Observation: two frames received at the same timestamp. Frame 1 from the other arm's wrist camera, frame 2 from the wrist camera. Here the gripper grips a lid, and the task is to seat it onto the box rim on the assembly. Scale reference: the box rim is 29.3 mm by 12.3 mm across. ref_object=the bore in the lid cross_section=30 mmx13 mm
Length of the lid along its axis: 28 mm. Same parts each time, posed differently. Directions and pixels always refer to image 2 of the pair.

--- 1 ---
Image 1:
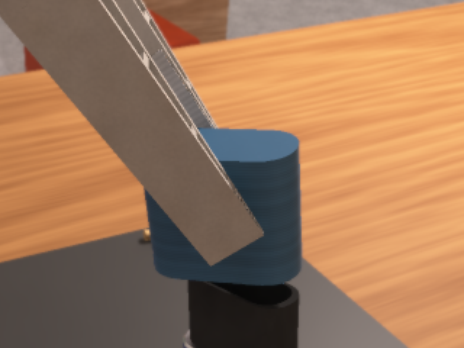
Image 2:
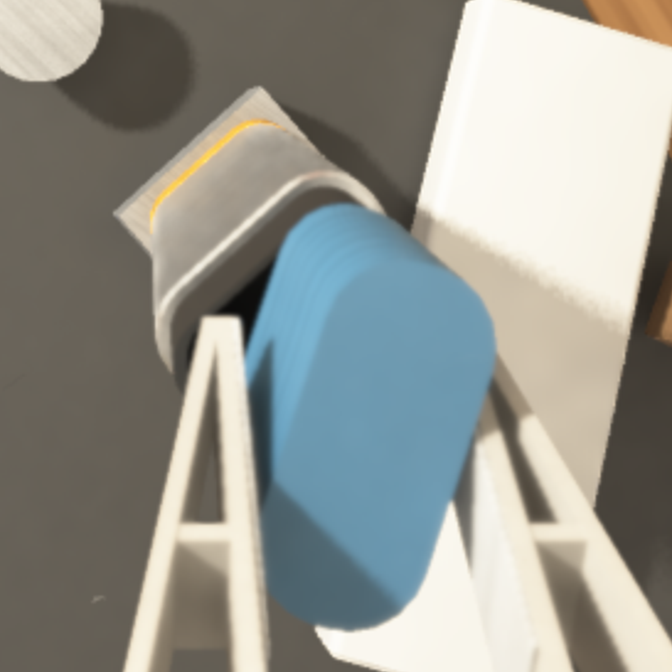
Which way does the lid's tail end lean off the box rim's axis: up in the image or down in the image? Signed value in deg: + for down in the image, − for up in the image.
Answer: 4
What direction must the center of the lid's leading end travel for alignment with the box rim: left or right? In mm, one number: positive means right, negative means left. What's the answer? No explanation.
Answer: -3.0
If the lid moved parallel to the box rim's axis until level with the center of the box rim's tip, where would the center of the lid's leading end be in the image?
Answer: (315, 344)

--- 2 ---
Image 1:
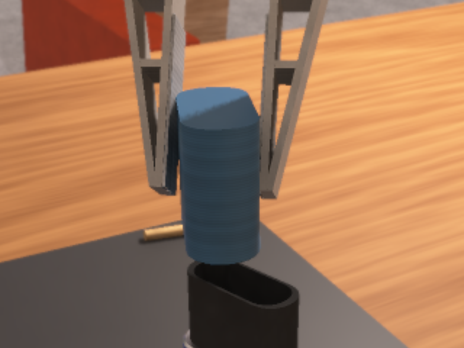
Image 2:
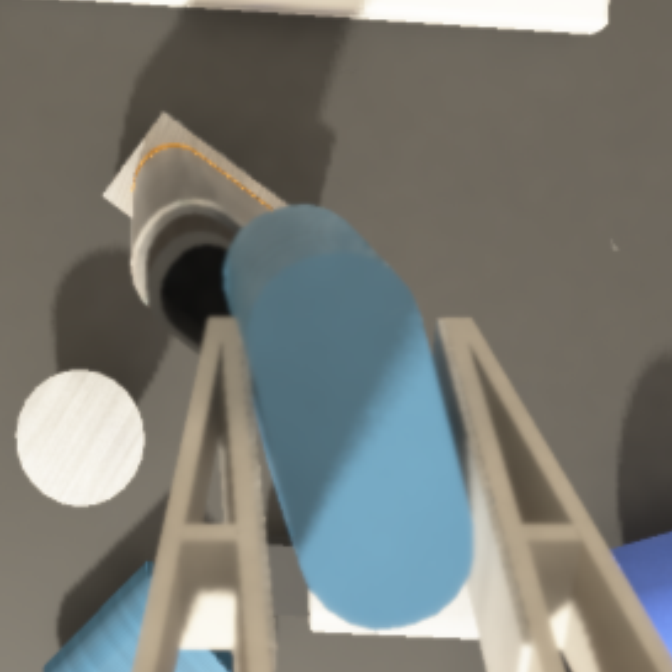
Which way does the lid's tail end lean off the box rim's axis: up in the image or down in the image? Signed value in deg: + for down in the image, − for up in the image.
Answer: 3
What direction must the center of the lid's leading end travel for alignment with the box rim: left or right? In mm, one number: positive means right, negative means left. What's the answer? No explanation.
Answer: -4.9
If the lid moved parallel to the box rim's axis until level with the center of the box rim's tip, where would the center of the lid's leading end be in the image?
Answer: (305, 337)

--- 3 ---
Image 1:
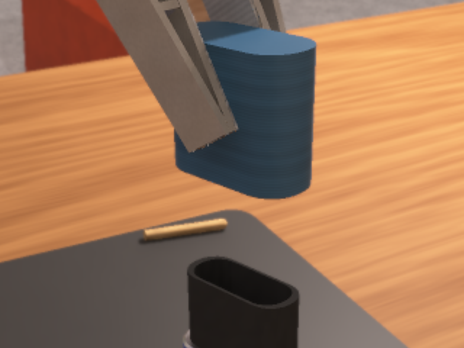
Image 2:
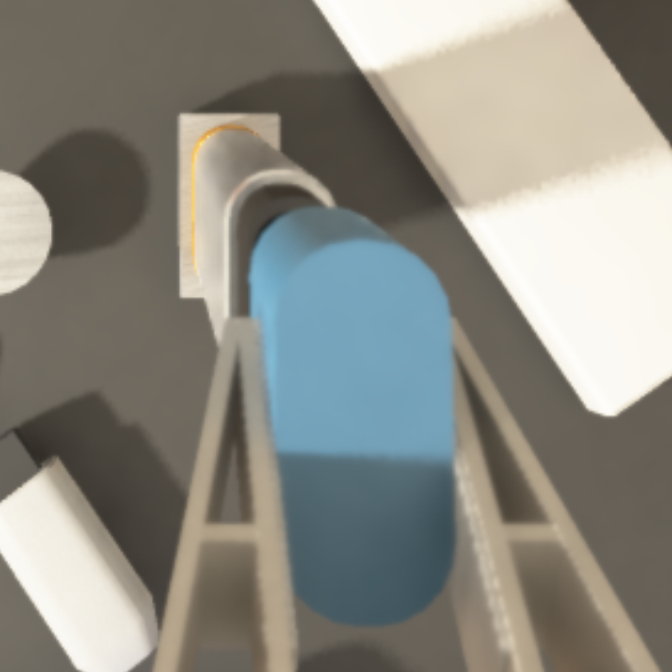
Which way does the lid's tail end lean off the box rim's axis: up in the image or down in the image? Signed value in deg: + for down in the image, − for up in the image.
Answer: 0
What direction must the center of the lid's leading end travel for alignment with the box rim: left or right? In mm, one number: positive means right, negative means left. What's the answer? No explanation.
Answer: 0.0
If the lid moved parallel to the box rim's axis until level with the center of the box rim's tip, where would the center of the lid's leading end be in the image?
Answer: (297, 318)

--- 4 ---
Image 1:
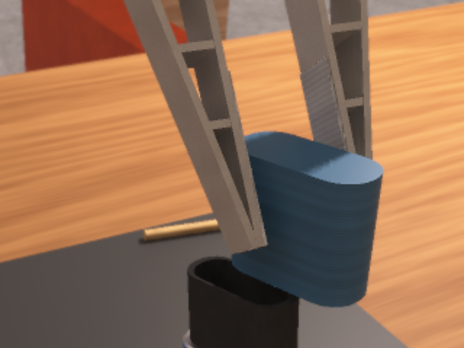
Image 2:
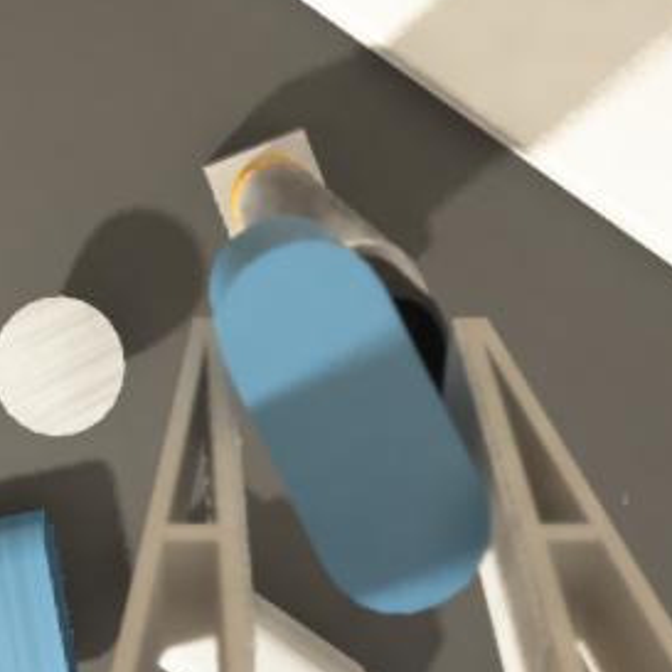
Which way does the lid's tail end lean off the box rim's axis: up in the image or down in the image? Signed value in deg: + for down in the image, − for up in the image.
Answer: -3
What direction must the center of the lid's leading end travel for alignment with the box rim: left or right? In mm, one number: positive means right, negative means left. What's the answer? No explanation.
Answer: 10.9
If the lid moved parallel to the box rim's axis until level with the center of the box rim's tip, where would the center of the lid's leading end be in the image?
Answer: (319, 362)

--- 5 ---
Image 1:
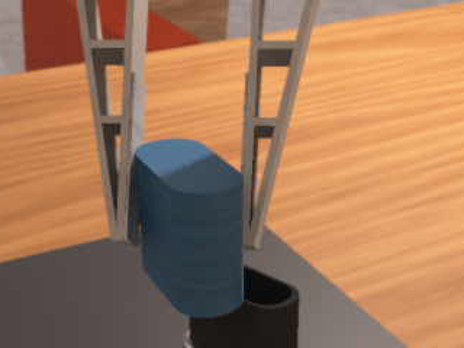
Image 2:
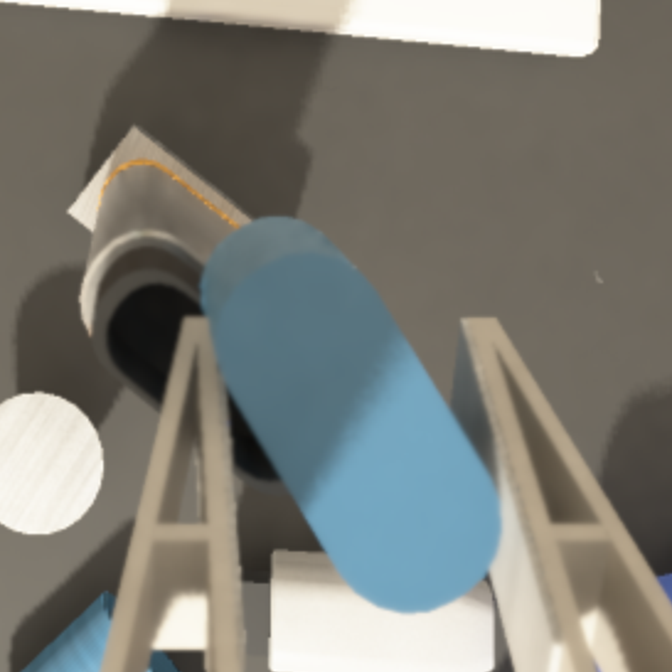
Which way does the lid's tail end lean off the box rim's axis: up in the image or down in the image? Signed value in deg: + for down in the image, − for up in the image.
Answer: 0
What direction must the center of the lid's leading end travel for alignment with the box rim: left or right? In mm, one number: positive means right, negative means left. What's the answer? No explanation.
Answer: -11.1
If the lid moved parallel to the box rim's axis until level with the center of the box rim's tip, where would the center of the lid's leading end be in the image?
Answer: (318, 362)

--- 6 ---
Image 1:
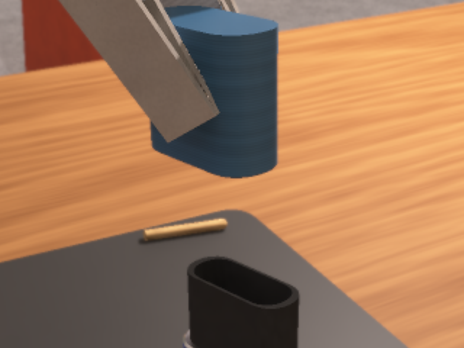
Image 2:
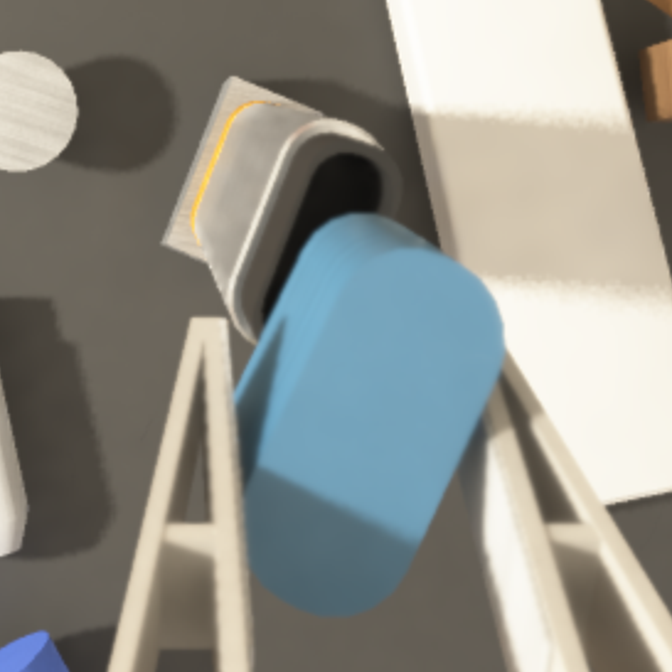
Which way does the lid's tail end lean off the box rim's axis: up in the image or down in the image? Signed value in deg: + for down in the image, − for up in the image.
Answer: 1
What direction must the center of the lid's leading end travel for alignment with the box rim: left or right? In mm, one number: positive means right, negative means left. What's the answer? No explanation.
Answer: 3.6
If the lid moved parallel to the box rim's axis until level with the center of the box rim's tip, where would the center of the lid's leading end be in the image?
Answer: (299, 319)
